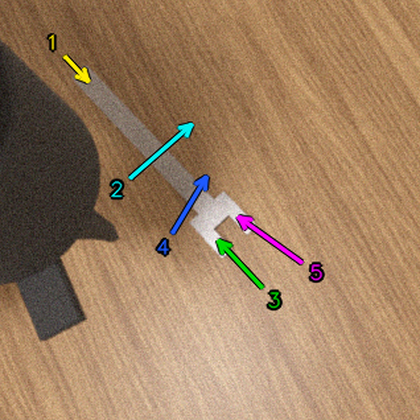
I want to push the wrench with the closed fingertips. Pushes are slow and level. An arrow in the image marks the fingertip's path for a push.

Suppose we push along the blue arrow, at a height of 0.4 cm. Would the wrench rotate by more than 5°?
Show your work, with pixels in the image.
The push goes from (172, 232) to (206, 177).
In the image, it goes mostly up.
The center of mass is at (164, 162).
The push's line passes right of the center of mass.
Pushing up, right of the center of mass, turns it counterclockwise.
Answer: Yes
